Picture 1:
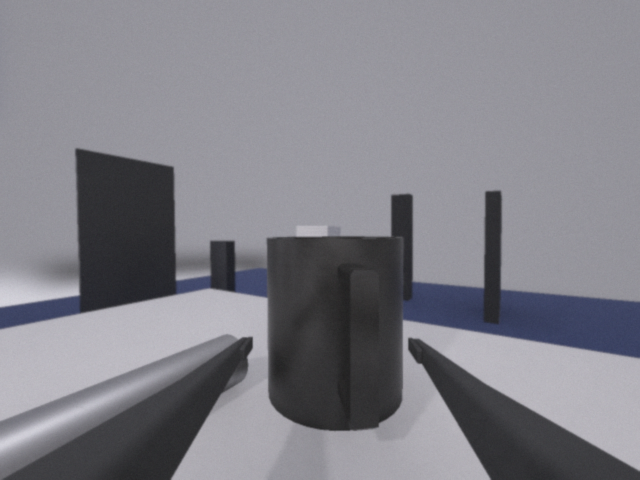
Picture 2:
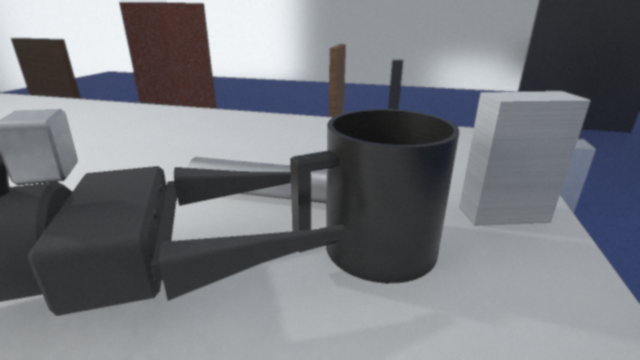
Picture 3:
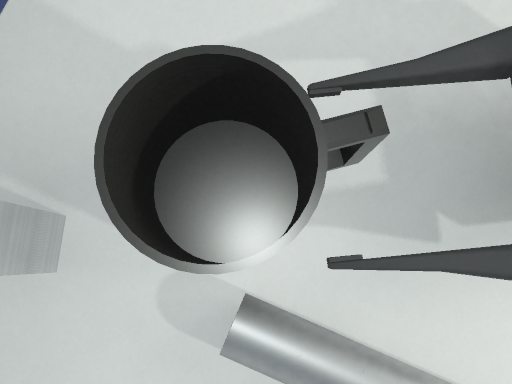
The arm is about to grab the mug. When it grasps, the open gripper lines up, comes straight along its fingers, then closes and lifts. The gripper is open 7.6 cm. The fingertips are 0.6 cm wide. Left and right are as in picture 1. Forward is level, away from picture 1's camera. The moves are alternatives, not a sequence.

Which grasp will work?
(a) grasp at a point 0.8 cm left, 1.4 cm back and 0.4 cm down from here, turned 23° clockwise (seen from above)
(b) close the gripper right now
(b)
